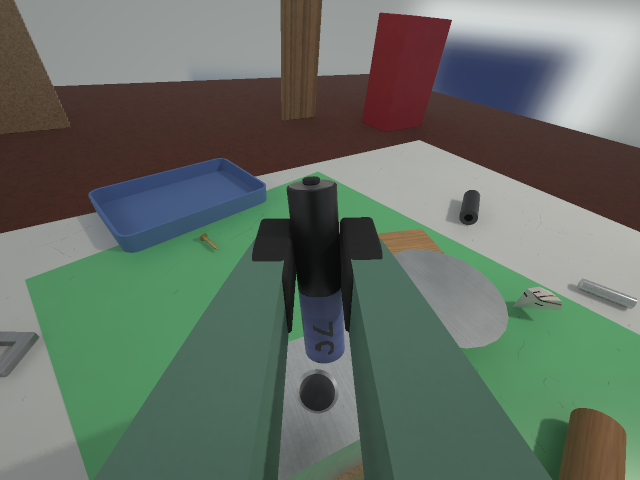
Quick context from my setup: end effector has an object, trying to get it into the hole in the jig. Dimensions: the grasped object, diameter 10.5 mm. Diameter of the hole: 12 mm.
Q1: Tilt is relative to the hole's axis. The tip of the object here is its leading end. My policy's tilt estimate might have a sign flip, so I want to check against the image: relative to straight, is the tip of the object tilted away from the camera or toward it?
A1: The tip is tilted toward the camera.

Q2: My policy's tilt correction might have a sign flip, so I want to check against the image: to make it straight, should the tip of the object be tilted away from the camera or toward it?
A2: The tip should be tilted away from the camera.

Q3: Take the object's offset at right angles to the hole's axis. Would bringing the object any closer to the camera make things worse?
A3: Yes

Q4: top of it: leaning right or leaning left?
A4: left
